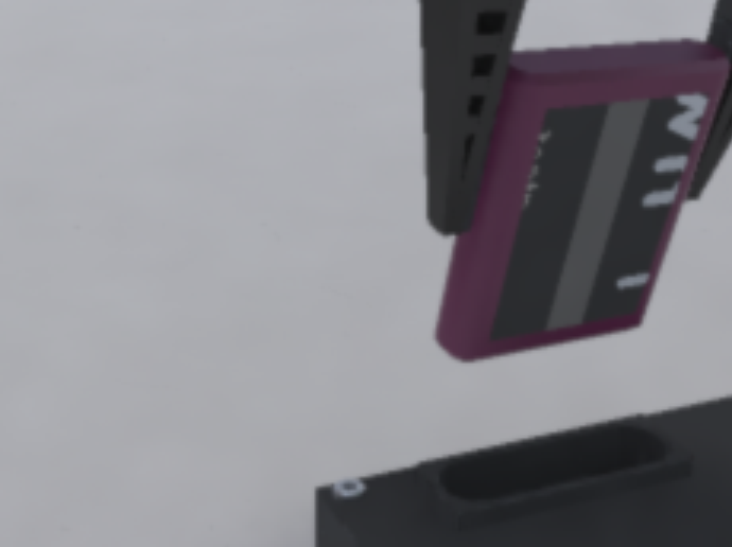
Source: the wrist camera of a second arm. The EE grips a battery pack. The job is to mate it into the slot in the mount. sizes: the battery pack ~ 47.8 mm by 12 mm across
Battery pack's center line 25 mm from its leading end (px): (573, 212)
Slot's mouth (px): (555, 459)
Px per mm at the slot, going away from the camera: 2.5
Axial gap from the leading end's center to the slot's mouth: 27 mm
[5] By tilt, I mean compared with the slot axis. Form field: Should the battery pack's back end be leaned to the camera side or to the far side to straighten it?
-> The back end should be leaned 3° to the far side.
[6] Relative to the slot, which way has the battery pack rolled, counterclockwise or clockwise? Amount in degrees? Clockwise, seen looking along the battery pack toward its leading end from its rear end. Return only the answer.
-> 8° counterclockwise
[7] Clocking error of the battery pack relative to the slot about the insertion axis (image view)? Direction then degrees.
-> CCW 8 deg
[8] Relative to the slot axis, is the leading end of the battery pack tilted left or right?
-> Left
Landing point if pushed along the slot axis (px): (526, 453)
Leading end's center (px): (539, 334)
